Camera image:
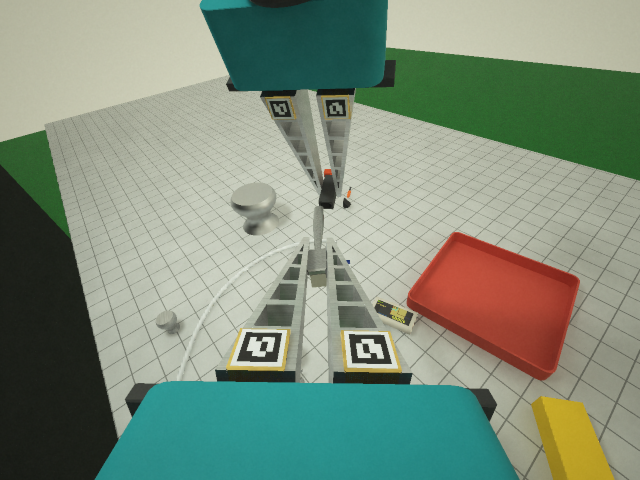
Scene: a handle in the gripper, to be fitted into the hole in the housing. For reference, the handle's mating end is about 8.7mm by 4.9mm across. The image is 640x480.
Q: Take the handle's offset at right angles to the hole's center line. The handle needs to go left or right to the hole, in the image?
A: Right
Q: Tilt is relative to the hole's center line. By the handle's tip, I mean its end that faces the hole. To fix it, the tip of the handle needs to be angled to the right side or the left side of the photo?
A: It needs to be angled to the right side.
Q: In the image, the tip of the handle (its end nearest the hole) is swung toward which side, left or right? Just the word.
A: left
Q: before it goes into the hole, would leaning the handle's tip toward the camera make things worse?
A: no
